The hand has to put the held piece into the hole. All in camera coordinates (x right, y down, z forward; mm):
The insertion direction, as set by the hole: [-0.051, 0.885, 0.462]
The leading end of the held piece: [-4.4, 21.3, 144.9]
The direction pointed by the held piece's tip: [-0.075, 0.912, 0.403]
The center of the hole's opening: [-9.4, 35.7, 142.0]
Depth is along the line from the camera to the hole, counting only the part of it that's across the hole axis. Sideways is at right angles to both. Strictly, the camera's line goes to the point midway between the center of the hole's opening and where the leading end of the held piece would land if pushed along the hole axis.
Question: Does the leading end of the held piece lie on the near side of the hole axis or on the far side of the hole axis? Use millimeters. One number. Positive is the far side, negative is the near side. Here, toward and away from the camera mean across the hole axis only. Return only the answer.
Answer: 9.1
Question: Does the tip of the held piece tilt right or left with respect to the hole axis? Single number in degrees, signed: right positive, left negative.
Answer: -1
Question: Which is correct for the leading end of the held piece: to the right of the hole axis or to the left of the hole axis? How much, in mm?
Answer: 4.5 mm right
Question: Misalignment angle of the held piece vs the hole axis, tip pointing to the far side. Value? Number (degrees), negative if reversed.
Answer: -4
